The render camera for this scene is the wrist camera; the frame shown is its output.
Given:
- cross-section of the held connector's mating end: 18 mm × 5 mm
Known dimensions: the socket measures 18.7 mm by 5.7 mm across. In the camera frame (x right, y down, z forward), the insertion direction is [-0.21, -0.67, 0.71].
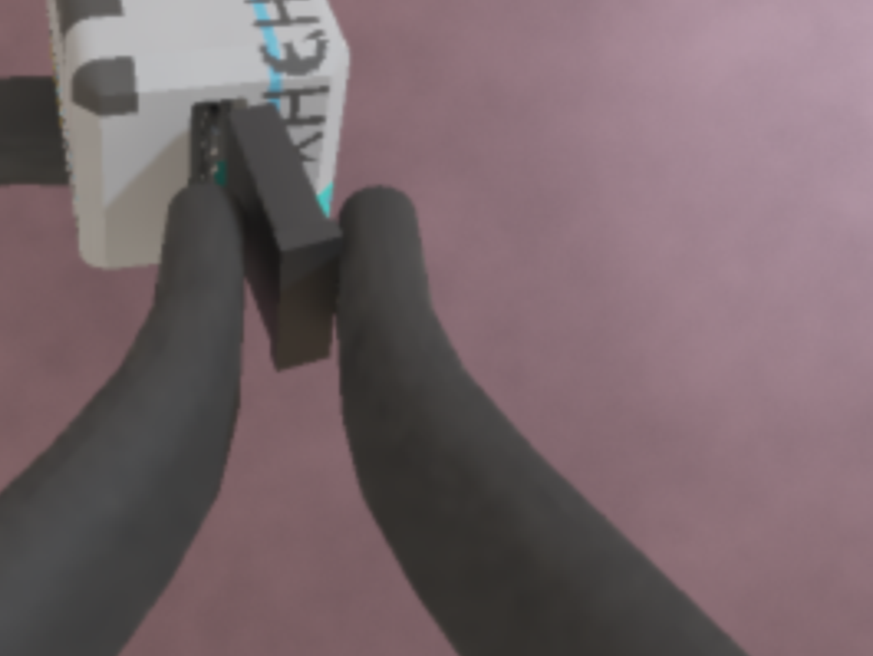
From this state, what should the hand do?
Swing the held connector's rear end 5 deg left and 7 deg to the near side, pivoting on its leading end. Twist it 4 deg clockwise, as seen from its rear end. Shift the held connector 3.2 mm left and 0.6 mm to the far side. Then guide it straight in.

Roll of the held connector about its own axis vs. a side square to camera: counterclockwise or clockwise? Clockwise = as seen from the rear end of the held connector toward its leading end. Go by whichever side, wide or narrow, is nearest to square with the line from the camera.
clockwise

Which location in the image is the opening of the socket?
(216, 171)

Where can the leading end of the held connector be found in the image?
(249, 166)

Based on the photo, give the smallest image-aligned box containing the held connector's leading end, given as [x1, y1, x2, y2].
[224, 98, 275, 227]

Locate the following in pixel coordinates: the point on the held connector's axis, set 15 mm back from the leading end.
(298, 286)

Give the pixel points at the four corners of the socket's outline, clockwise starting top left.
(190, 102), (249, 96), (240, 232), (186, 238)

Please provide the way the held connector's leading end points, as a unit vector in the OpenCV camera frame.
[-0.31, -0.72, 0.62]

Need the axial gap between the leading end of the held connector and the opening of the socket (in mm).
1.2 mm

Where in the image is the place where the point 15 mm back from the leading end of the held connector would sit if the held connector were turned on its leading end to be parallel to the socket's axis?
(282, 280)

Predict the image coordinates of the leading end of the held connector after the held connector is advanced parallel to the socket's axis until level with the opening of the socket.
(246, 158)
